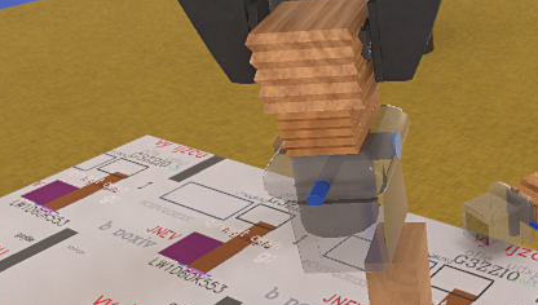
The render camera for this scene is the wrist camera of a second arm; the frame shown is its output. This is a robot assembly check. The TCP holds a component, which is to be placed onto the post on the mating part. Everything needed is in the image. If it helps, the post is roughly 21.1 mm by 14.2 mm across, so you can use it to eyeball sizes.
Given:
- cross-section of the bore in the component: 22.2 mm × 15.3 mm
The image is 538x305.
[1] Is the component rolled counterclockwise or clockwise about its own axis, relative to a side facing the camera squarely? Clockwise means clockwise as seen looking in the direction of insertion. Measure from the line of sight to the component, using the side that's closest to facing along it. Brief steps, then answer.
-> Across its bottom, its midline runs from (318, 240) to (400, 237)
Square to the camera, that would run from (316, 248) to (400, 229)
So it's rolled about 20° clockwise
Final answer: Clockwise

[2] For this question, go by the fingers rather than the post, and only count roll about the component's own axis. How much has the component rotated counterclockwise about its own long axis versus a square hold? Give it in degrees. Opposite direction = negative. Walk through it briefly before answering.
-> Across its bottom, its midline runs from (318, 240) to (400, 237)
Square in the fingers, that would run from (317, 240) to (400, 237)
So it's rolled about 1° clockwise
Final answer: -1

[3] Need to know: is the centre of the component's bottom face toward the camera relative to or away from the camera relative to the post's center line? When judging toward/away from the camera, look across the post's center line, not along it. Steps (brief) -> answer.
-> Bottom at (358, 238), post at (396, 241)
Gap along the axis ≈ 3.9 mm
Pushed straight on, it lands at (360, 250)
Its miss has a component of 4.0 px toward the camera
Scale that way ≈ 1.93 px/mm
Offset = 4.0 / 1.93 = 2.1 mm
Final answer: Toward

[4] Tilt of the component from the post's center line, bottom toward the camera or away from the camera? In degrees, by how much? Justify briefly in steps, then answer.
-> Bottom at (358, 238)
50 mm back along its center line: (324, 71)
If it were straight, that would be at (336, 67)
The difference has a component of 2.3 px toward the camera
At about 1.31 px/mm, that's 2.3 / 1.31 = 1.8 mm
Its upper end leans asin(1.8 / 50) = 2° that way, so its bottom points away from the camera
Final answer: 2 degrees away

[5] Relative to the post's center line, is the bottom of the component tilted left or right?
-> Right

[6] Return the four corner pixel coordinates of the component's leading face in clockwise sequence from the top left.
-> (332, 210), (409, 207), (389, 271), (301, 274)

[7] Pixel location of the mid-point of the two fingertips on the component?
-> (326, 77)

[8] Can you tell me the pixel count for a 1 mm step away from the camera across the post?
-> 1.9

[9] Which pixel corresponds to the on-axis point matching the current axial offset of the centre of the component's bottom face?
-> (395, 229)
